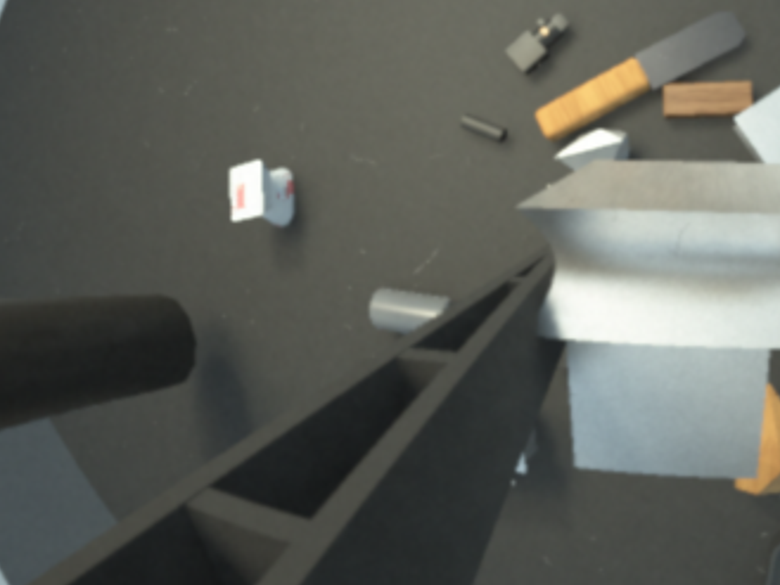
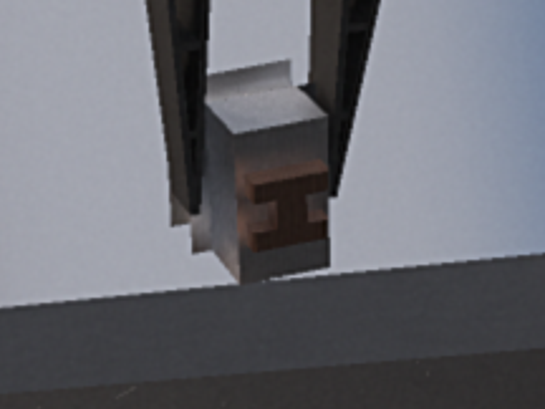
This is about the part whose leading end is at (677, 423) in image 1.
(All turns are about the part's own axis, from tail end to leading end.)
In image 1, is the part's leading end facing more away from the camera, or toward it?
Away
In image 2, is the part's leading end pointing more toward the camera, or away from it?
Toward
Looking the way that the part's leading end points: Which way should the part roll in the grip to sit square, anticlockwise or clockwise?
Anticlockwise
